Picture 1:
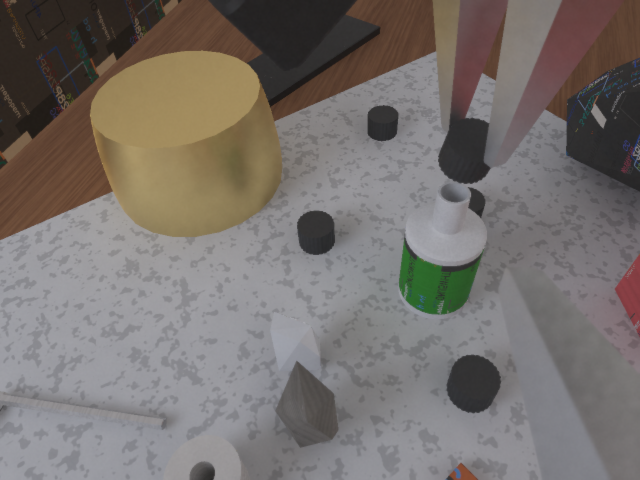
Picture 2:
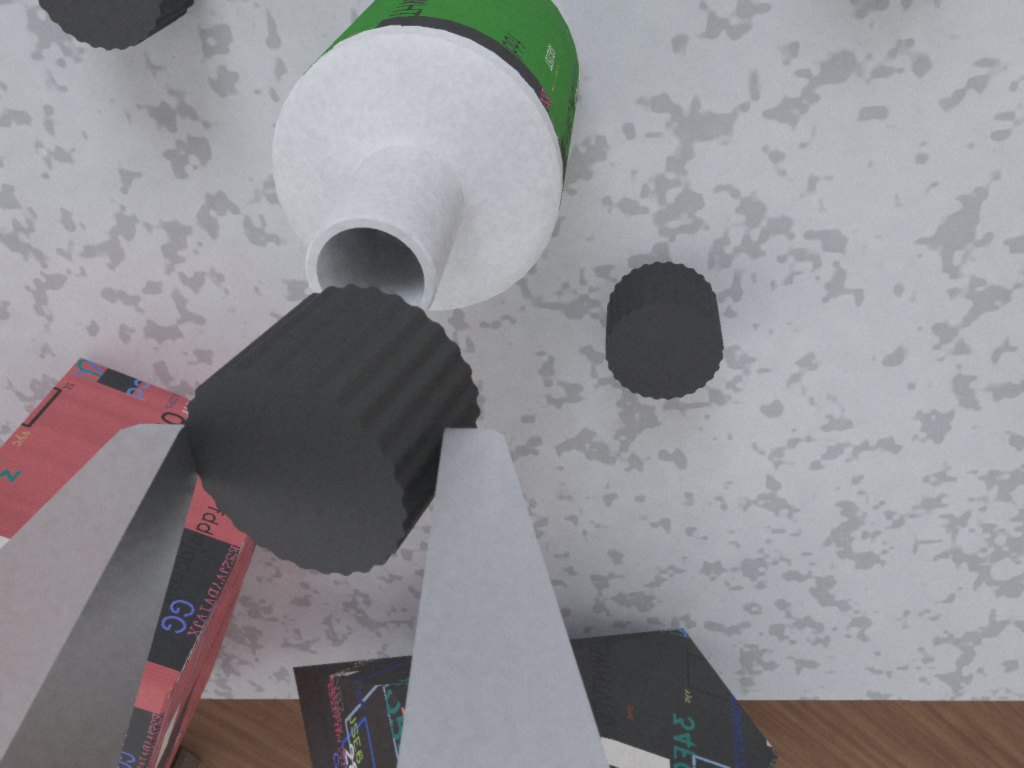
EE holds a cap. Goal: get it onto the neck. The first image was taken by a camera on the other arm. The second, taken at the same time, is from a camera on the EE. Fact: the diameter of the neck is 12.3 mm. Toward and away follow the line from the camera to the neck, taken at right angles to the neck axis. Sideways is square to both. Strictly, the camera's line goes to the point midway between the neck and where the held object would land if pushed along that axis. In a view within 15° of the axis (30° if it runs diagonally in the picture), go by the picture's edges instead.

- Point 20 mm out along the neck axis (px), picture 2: (306,409)
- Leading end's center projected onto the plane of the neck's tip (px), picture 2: (405,317)

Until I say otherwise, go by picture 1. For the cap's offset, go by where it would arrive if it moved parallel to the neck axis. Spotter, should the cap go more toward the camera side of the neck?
Yes
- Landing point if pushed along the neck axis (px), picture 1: (458,184)
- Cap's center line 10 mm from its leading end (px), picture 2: (315,452)
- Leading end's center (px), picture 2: (378,384)

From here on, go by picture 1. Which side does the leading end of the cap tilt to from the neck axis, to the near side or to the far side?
Far side

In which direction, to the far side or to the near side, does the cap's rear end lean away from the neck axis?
Near side
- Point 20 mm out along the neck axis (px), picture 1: (463,150)
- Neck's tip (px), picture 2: (370,277)
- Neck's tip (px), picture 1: (454,192)
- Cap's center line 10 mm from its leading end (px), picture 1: (472,145)
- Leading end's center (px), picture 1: (463,162)

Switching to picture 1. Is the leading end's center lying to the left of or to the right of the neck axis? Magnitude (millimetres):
1 mm right

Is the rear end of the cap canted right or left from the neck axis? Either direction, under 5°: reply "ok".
Right

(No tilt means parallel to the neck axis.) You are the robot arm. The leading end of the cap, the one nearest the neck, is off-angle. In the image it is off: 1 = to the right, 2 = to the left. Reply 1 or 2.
2
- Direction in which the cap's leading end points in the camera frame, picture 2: [0.36, -0.52, 0.78]

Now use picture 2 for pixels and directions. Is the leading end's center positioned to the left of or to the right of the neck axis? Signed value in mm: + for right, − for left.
4
